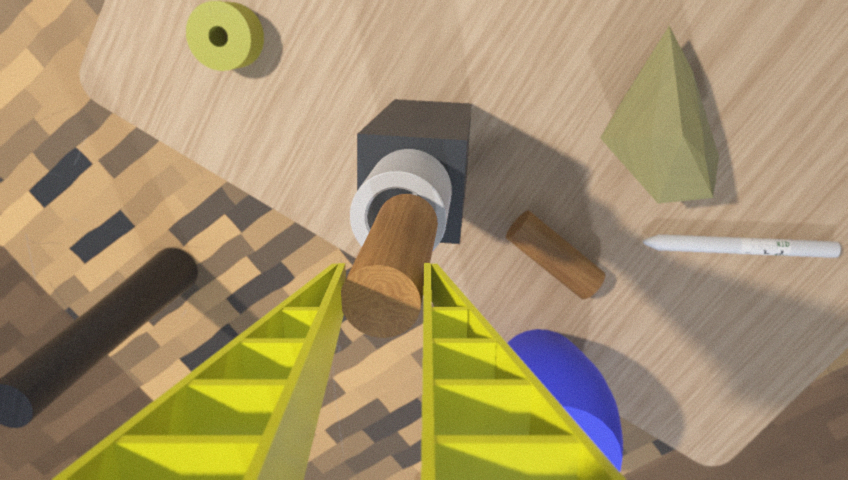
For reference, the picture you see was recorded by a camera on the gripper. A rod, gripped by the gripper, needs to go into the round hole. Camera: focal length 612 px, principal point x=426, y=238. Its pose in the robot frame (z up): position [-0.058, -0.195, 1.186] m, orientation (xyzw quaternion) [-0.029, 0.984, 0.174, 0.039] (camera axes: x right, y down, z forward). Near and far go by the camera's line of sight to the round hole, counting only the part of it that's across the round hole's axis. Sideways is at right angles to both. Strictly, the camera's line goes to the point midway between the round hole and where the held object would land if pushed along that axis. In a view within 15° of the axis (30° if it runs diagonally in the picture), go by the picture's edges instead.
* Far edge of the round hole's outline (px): x=387, y=246
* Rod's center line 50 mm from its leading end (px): x=382, y=295
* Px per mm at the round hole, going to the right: 3.2
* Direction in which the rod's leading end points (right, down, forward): [0.09, -0.37, 0.92]
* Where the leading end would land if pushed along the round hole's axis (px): x=408, y=220
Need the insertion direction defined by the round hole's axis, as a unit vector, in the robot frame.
[0.00, 0.00, -1.00]
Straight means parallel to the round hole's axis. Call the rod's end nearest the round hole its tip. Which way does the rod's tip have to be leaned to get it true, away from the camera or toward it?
Away
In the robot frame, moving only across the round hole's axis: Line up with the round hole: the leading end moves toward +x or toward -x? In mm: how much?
+x, 3.5 mm
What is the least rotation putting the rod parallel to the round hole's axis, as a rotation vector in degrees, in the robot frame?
[2, 0, 0]
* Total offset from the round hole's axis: 3.5 mm
